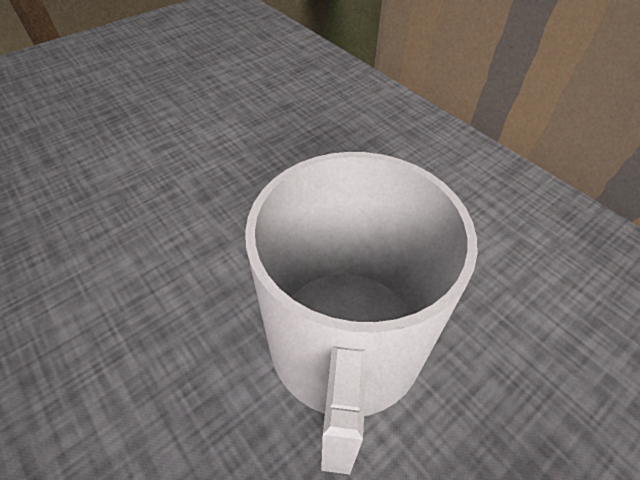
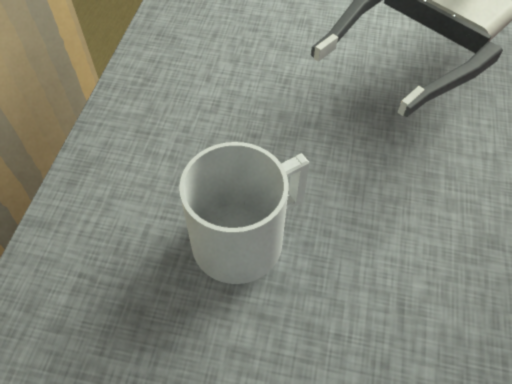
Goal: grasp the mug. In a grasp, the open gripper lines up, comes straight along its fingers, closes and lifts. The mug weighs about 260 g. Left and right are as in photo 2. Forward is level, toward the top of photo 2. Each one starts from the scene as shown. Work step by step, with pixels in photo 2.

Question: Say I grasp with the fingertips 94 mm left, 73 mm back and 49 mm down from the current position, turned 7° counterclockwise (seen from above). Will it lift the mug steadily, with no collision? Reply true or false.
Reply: Open fingertips: (215, 153) and (294, 203)
Their height above the table: 54 mm
Way in: clear.
The fingers overlap it by 29 mm from their tips.
Width at the pads: 21 mm
Once gripped, the pads press on it head-on.
Weight: about 260 g
Center of mass: (241, 217)
The pads can hold that.
Answer: true

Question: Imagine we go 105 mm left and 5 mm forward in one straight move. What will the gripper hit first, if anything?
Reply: Path of the gripper's tip: (357, 80) to (241, 75)
Height above the table: 103 mm to 103 mm
Nothing is in the way.
Answer: Nothing

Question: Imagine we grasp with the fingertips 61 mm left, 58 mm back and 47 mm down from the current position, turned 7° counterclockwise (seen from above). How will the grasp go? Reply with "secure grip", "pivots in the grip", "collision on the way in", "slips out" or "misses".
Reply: Open fingertips: (250, 139) and (331, 188)
Their height above the table: 56 mm
Way in: clear.
Between the pads: nothing. They close 2 mm short of it.
Answer: misses

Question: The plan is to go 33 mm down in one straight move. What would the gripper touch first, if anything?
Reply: Path of the gripper's tip: (357, 80) to (351, 106)
Height above the table: 103 mm to 70 mm
Nothing is in the way.
Answer: Nothing

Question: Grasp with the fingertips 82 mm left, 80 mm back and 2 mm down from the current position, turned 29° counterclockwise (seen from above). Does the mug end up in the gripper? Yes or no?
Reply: Open fingertips: (215, 139) and (323, 163)
Their height above the table: 101 mm
Way in: clear.
The fingers overlap it by 7 mm from their tips.
They only catch its edge, so the first finger pushes it aside.
Answer: No
